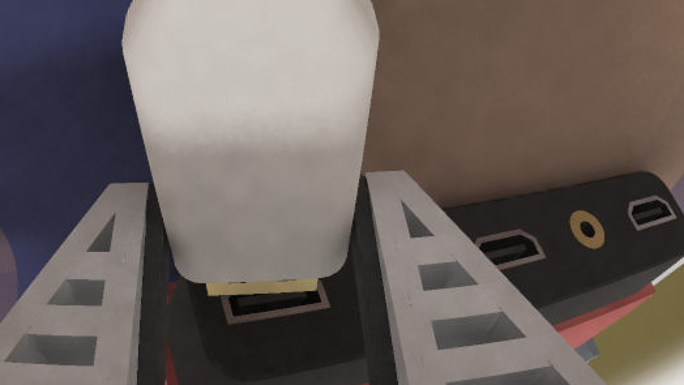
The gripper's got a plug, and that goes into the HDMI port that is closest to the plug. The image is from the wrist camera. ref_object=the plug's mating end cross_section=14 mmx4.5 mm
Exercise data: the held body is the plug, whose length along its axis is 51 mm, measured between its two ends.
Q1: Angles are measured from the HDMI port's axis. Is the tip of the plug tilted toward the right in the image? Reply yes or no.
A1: yes

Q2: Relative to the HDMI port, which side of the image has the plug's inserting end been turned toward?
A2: Right

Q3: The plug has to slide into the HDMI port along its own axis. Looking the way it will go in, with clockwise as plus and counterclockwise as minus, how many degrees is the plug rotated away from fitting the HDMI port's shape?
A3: +14°

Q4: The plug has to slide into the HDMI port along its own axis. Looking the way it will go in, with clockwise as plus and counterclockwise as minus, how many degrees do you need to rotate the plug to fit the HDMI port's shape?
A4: -14°

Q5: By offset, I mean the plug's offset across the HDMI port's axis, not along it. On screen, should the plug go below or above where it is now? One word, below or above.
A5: above

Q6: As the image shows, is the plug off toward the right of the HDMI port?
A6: No

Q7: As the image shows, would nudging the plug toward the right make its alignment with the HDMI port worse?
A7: No

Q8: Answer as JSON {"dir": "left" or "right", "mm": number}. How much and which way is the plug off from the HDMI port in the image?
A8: {"dir": "left", "mm": 5.4}
